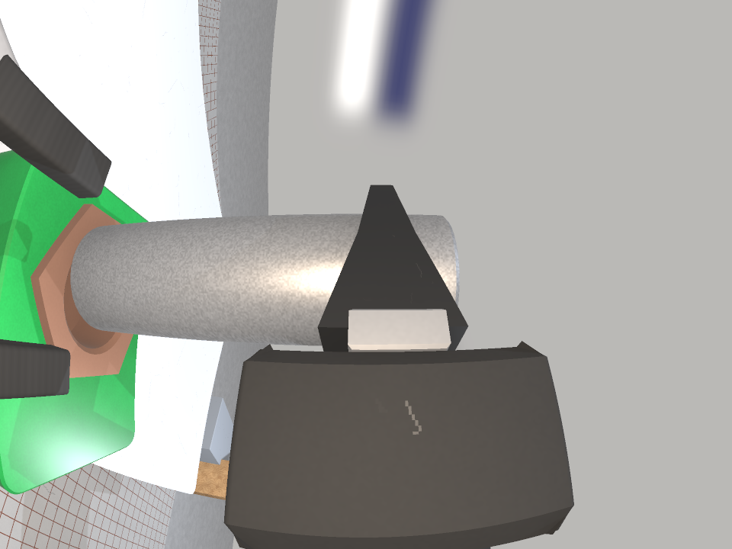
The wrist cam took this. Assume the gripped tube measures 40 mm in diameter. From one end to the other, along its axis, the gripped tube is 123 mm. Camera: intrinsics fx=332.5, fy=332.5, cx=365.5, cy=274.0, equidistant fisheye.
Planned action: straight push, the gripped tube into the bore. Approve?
No. Tilt the gripped tube's rear end 4 degrees toward the bottom of the picture and 6 degrees to the far side, pivoting on its tip. Move the gripped tube 7 mm toward the bottom of the picture and 2 mm to the far side. Then push it straight in.
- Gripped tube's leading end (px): (106, 278)
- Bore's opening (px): (101, 296)
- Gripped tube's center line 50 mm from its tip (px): (215, 279)
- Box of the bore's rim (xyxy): [67, 244, 128, 349]
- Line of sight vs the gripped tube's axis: 46 degrees
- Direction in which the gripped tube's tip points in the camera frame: [-1.00, 0.00, -0.01]
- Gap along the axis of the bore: 3 mm
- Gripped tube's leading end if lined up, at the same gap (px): (107, 297)
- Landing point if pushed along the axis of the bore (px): (101, 277)
